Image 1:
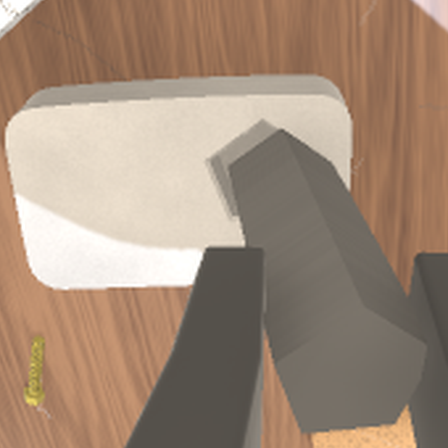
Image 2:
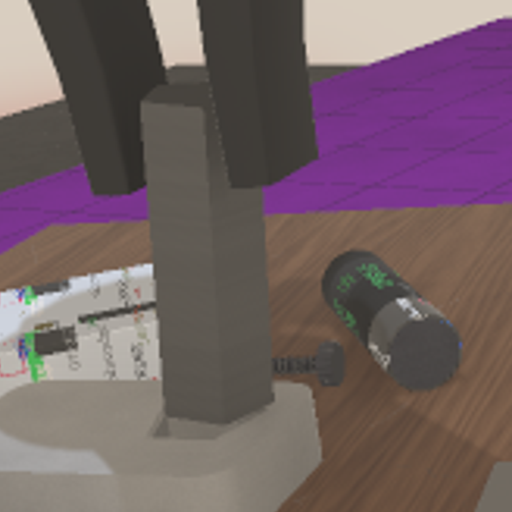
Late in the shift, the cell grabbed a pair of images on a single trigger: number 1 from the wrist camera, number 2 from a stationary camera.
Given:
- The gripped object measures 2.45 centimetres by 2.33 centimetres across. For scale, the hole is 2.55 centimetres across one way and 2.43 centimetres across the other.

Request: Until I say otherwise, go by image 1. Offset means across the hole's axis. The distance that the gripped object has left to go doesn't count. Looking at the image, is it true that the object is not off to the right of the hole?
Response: No
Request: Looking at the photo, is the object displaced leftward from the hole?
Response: No
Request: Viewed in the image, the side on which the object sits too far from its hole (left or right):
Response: Right
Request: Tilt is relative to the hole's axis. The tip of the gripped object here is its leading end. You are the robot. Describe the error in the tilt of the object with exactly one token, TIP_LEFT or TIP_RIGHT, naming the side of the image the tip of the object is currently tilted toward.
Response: TIP_LEFT
